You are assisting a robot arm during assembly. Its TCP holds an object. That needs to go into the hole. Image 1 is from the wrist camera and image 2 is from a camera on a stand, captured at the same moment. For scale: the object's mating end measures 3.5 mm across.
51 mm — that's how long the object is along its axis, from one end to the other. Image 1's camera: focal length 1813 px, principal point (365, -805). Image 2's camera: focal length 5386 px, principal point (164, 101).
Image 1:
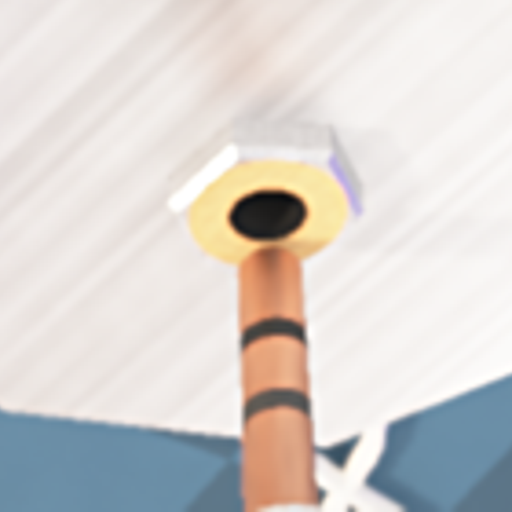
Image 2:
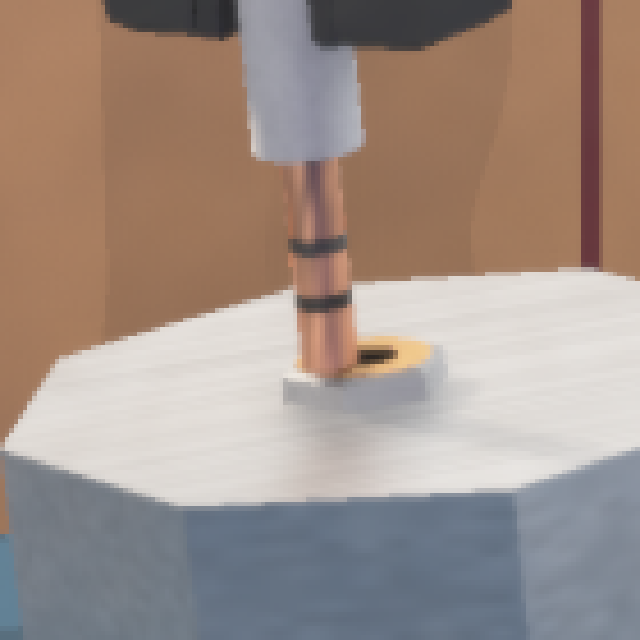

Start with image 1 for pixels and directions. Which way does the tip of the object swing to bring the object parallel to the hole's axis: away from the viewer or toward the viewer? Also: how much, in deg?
0°
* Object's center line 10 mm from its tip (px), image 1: (279, 458)
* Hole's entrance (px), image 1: (268, 214)
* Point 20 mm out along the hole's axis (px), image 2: (329, 39)
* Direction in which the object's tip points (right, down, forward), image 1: [-0.10, -0.42, 0.90]
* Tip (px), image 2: (331, 370)
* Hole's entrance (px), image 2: (363, 357)
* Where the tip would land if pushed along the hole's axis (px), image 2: (331, 373)
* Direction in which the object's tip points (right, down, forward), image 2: [0.11, 0.97, 0.23]
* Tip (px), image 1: (269, 261)
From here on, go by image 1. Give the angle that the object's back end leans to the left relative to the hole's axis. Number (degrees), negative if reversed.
-1
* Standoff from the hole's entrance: 0.2 mm
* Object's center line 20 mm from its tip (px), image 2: (298, 51)
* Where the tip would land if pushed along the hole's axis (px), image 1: (269, 258)
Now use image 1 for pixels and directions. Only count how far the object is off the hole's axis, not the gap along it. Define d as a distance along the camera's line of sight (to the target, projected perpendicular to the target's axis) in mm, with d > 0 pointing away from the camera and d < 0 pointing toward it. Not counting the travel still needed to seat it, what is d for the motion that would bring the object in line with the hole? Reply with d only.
-3.4
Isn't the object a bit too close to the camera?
No
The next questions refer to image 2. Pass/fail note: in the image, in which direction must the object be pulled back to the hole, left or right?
Right
